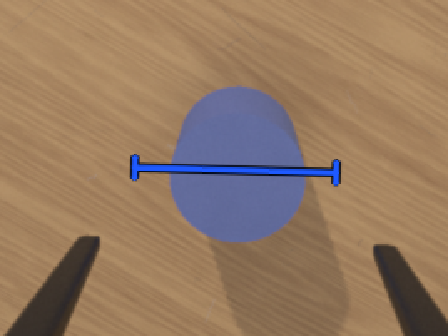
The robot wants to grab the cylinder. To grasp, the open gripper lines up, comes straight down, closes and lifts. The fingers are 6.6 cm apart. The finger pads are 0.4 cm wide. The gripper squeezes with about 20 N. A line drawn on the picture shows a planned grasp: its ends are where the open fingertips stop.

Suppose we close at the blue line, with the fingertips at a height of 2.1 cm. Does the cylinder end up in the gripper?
Yes
